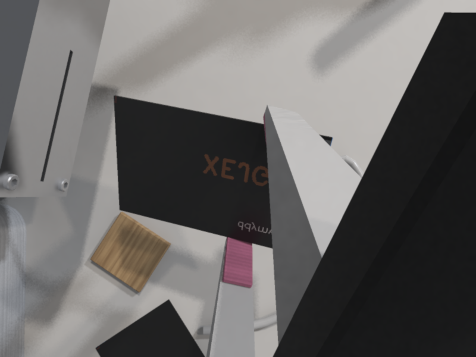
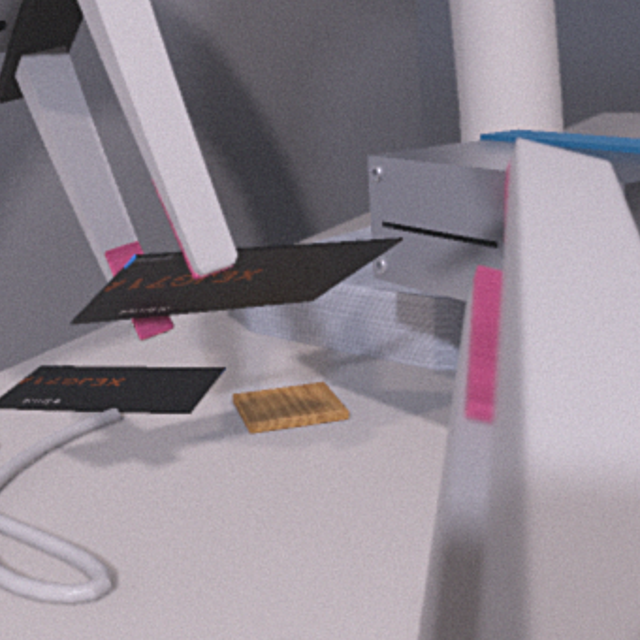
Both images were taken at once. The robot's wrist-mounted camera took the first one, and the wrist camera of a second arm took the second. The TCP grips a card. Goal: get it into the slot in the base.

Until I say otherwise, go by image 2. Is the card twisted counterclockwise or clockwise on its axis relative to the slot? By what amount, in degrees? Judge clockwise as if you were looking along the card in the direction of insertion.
Counterclockwise, 29.6°
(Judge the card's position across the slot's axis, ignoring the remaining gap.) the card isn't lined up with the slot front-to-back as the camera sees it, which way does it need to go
forward, toward the camera
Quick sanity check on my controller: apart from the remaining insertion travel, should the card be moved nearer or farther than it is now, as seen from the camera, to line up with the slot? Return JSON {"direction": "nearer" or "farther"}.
{"direction": "nearer"}
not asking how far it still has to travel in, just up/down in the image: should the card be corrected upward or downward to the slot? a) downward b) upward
b
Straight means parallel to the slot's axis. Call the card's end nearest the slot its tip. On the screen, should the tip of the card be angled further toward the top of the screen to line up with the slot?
Yes
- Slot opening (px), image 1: [56, 115]
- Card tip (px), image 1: [117, 157]
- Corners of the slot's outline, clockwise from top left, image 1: [70, 50], [72, 52], [43, 180], [40, 180]
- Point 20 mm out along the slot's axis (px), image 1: [103, 124]
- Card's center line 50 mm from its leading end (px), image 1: [227, 182]
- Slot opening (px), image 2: [436, 234]
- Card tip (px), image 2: [355, 271]
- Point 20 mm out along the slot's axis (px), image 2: [387, 244]
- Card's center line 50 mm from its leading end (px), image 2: [215, 283]
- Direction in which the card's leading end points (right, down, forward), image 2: [0.74, -0.04, 0.67]
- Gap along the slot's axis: 24.1 mm
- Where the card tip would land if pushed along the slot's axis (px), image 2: [413, 258]
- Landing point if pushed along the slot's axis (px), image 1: [64, 146]
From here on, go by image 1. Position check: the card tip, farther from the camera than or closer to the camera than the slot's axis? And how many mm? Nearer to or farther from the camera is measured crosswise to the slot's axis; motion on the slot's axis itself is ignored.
Farther, 8.6 mm
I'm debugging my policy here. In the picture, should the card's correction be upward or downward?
Upward
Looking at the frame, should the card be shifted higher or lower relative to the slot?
Higher
